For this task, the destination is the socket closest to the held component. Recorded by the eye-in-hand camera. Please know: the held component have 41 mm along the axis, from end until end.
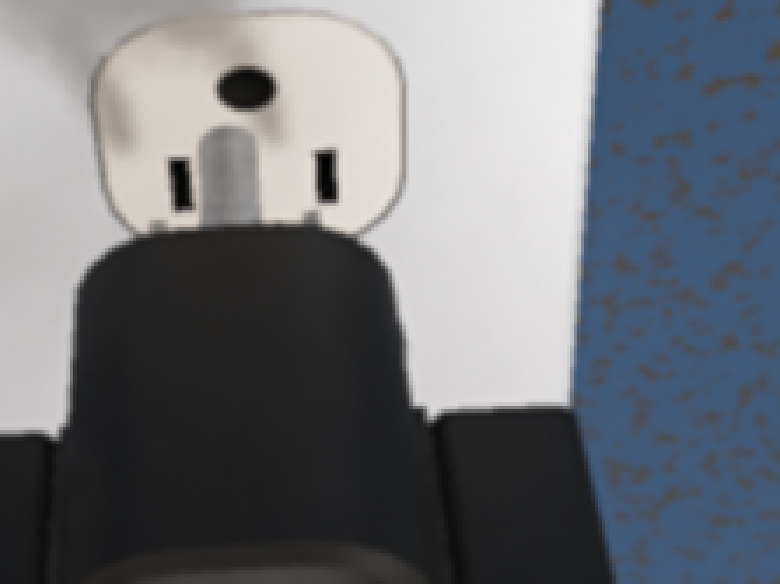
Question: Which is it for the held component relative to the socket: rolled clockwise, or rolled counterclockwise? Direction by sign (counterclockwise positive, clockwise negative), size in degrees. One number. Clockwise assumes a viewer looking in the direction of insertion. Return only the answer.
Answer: 0
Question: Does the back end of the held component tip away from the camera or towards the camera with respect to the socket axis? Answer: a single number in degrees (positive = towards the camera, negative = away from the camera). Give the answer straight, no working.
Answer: 2
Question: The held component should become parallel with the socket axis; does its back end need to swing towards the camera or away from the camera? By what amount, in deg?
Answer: 2° away
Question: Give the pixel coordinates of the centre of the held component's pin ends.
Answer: [232, 195]
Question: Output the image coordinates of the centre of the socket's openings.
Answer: [250, 139]
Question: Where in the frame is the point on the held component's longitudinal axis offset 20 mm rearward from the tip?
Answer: [241, 403]
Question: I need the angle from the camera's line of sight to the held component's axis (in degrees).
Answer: 46
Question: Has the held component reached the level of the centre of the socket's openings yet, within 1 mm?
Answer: No
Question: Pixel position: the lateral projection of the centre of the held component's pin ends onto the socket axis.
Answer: [253, 194]
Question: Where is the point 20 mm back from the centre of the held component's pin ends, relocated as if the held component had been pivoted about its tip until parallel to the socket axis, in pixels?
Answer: [239, 410]
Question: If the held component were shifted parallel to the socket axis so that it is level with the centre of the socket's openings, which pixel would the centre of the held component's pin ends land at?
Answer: [230, 140]
